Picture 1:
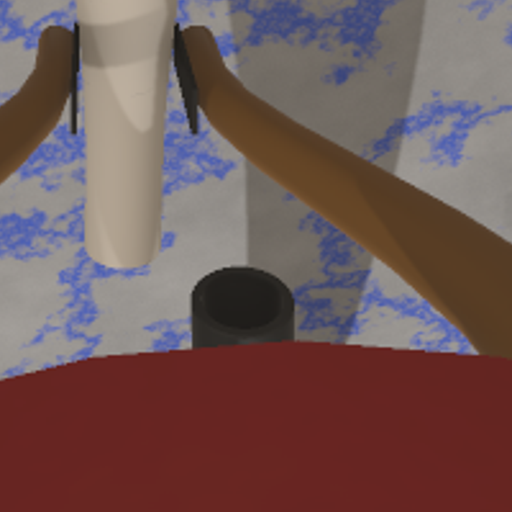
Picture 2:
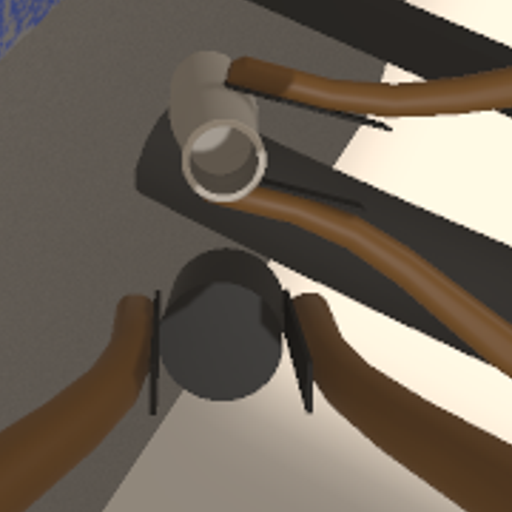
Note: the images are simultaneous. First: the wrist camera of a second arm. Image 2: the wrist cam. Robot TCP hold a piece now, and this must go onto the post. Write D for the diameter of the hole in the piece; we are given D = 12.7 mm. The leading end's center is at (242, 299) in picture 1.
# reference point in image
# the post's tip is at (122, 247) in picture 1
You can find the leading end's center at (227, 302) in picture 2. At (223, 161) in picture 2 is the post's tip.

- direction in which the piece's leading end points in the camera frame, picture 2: [0.08, -0.20, 0.98]
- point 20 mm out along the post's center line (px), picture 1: (121, 354)
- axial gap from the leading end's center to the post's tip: 5.6 mm
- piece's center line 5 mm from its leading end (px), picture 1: (242, 325)
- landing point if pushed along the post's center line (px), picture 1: (243, 268)

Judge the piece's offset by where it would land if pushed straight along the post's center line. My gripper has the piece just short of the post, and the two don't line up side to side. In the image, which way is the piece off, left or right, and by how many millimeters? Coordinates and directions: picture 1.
Right, 19.1 mm

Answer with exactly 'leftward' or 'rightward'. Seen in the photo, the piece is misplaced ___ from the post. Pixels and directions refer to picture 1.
rightward
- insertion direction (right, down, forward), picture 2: [-0.02, -0.15, 0.99]

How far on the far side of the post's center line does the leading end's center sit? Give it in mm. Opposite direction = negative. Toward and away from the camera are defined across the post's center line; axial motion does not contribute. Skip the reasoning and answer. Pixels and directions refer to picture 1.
-3.6
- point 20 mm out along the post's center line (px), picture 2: (229, 187)
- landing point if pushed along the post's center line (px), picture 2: (225, 291)
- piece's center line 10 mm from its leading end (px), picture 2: (223, 326)
